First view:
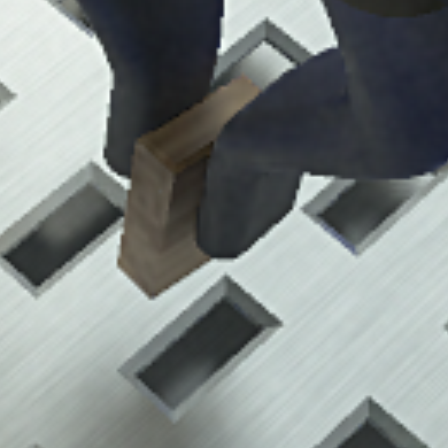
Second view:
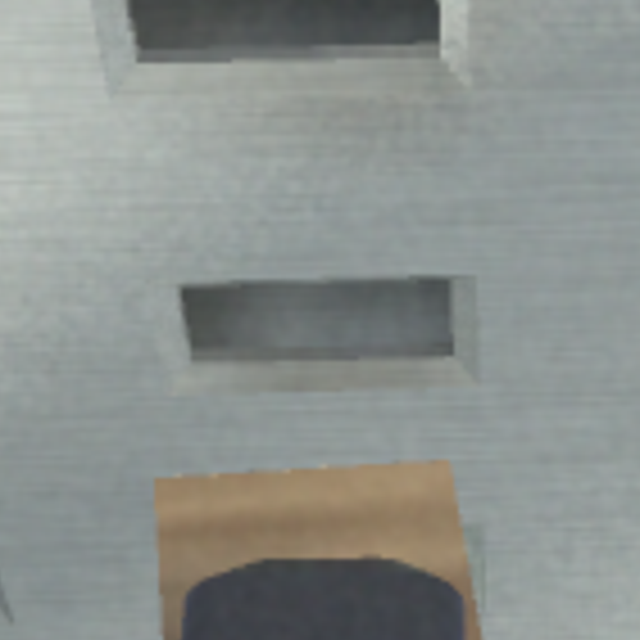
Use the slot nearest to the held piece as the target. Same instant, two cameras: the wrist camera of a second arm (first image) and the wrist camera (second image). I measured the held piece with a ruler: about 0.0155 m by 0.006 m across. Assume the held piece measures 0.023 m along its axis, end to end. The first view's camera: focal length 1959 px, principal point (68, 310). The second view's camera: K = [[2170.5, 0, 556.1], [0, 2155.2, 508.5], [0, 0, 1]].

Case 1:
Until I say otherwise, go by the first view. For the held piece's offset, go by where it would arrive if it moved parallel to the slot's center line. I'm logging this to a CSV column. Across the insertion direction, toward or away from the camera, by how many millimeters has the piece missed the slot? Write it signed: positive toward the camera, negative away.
-2.6

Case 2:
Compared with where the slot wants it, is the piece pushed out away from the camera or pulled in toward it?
Pushed out
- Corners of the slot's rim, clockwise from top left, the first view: (134, 370), (226, 289), (266, 323), (174, 406)

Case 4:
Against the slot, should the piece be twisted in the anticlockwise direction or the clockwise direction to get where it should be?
anticlockwise

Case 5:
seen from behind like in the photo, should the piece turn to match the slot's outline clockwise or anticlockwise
anticlockwise
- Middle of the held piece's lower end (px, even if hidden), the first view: (183, 253)
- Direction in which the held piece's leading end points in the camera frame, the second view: [-0.16, -0.73, 0.66]
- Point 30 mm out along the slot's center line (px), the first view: (223, 214)

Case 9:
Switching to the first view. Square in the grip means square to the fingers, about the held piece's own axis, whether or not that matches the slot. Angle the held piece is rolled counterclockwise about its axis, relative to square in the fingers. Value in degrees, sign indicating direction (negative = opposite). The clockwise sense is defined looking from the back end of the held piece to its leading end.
-5
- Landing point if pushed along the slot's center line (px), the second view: (310, 282)
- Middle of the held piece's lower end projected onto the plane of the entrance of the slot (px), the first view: (173, 323)
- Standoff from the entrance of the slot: 16.5 mm
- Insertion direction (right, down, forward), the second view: [-0.04, -0.77, 0.63]
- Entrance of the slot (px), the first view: (200, 347)
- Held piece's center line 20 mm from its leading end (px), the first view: (206, 138)
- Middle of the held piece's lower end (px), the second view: (302, 498)
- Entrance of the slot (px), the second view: (317, 336)

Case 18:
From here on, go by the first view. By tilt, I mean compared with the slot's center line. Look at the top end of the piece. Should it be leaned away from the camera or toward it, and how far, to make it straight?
Toward the camera, 7 degrees

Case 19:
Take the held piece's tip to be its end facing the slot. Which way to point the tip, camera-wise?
Away from the camera.
